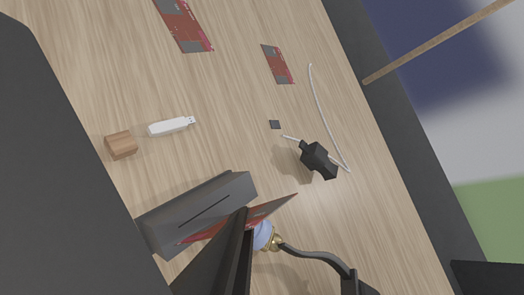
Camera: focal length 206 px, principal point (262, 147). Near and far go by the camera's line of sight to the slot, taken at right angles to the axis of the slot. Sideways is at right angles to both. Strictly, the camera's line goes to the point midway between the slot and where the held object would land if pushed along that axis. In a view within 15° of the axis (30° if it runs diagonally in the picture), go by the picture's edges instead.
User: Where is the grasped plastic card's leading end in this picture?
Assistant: (202, 229)

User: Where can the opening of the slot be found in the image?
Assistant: (206, 209)

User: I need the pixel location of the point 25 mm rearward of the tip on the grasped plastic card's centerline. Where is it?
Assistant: (219, 224)

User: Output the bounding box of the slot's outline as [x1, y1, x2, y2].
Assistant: [179, 194, 229, 227]

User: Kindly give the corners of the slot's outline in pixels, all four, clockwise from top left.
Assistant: (179, 226), (228, 194), (229, 196), (179, 227)

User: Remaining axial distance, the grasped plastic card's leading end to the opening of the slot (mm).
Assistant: 4.8 mm

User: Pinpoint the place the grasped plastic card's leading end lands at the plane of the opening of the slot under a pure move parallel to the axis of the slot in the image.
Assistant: (199, 228)

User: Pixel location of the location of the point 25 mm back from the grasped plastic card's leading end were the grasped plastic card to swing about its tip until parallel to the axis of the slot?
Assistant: (217, 234)

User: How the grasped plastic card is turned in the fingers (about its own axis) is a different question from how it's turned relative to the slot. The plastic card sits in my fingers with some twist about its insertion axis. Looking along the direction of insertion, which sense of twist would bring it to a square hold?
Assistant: Counterclockwise

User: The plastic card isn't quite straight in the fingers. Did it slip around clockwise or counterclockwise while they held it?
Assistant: It slipped around clockwise, 8 degrees.

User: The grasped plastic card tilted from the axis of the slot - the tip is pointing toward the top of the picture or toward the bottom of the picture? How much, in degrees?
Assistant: down, 17°

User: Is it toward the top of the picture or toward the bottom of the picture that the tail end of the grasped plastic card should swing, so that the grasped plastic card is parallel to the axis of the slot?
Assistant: down

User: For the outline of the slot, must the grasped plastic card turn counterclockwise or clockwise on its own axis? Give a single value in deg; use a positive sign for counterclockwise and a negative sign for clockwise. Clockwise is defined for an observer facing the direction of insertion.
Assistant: 8

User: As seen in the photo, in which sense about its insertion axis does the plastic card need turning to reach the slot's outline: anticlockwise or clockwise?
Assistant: anticlockwise

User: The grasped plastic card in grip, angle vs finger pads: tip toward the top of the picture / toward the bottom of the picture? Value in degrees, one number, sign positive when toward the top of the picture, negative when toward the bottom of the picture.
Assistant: 0
